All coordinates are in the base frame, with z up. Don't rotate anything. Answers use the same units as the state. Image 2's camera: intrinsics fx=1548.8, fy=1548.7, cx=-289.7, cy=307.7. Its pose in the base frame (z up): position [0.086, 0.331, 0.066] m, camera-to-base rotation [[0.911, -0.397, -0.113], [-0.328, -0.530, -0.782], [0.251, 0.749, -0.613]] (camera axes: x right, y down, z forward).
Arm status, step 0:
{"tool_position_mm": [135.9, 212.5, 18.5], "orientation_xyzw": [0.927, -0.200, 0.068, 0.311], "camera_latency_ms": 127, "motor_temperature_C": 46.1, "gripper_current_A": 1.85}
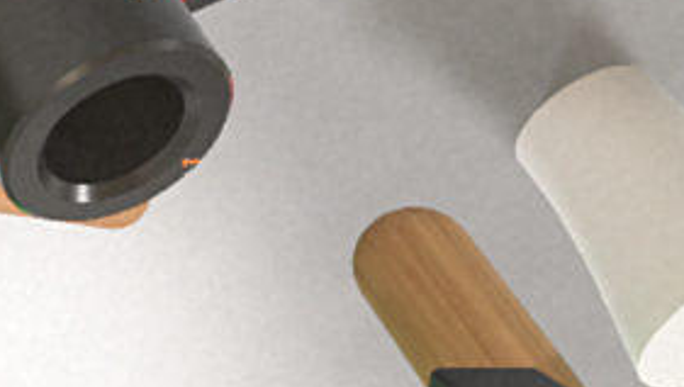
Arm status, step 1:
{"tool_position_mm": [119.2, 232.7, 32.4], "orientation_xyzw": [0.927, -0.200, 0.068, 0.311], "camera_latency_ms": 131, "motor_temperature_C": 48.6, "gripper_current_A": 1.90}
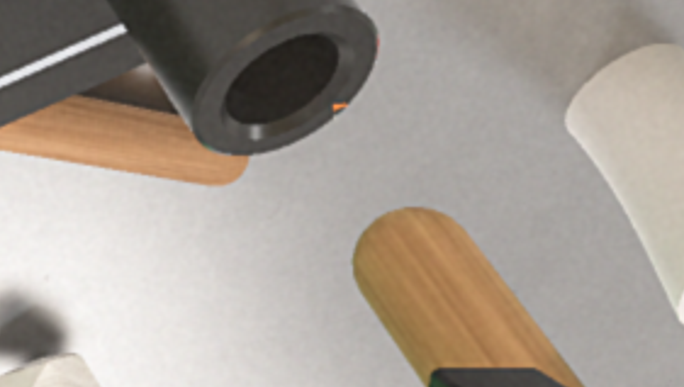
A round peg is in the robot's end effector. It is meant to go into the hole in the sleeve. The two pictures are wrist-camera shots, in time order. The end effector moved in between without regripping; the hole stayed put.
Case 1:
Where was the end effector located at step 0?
[135.9, 212.5, 18.5]
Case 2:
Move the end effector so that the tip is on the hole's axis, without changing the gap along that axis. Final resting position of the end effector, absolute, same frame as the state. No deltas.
[119.2, 232.7, 32.4]
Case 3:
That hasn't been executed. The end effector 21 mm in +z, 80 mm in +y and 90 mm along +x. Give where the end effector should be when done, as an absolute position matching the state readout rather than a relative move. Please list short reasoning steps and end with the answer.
Now at [119.2, 232.7, 32.4]
Move by [90.0, 80.0, 21.0]
x: 119.2 + 90.0 = 209.2
y: 232.7 + 80.0 = 312.7
z: 32.4 + 21.0 = 53.4
So: [209.2, 312.7, 53.4]
